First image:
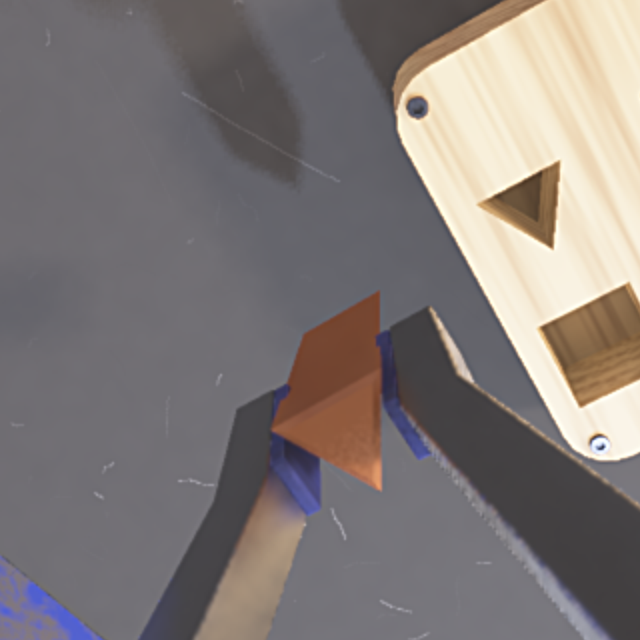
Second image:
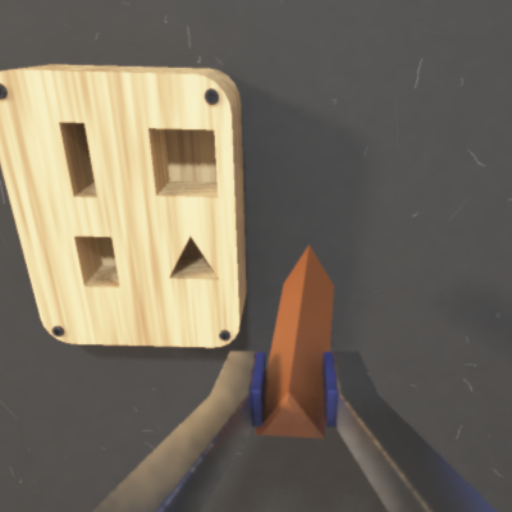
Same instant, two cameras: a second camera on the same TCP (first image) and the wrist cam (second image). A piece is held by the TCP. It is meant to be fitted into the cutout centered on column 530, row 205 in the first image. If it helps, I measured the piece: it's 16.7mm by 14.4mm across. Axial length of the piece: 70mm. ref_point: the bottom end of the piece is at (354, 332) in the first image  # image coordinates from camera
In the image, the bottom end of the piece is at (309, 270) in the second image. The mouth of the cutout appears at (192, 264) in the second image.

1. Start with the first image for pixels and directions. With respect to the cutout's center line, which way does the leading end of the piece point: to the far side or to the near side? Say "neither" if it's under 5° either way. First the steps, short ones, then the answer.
If it were straight, the piece would be seen about 20° from end-on
It's seen about 11° from end-on
Its rear end leans 20 - 11 = 9° to the near side, so its leading end points to the far side
Answer: far side
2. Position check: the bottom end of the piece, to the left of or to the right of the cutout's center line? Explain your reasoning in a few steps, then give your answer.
Leading end at (354, 332), cutout at (530, 205)
Gap along the axis ≈ 10.4 mm
Pushed straight in, it lands at (354, 314)
Its miss has a component of 194.7 px left
Scale that way ≈ 5.2 px/mm
Offset = 194.7 / 5.2 = 37.4 mm
Answer: left
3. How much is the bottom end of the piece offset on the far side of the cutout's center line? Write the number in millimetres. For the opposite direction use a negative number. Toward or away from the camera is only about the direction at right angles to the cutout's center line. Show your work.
The first image: leading end at (354, 332), cutout at (530, 205)
The second image: leading end at (309, 270), cutout at (192, 264)
Let g be the gap along the axis, d the offset away from the first image's camera, and s the offset to the right in the first image
s ≈ -37.5 mm
In the first image it looks 4.8 mm out along the axis: 0.28 g + 0.92 d + 0.29 s = 4.8
In the second image it looks -15.5 mm out along the axis: 0.4 g - 0.9 d + 0.19 s = -15.5
Solving: g = 10.3 mm, d = 13.9 mm
Answer: 13.9
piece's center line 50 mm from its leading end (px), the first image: (347, 395)
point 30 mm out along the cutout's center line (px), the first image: (555, 249)
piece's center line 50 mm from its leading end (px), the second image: (296, 369)
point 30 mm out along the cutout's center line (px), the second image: (175, 301)
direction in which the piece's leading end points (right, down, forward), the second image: [0.09, -0.67, 0.74]
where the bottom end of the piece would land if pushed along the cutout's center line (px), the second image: (308, 259)
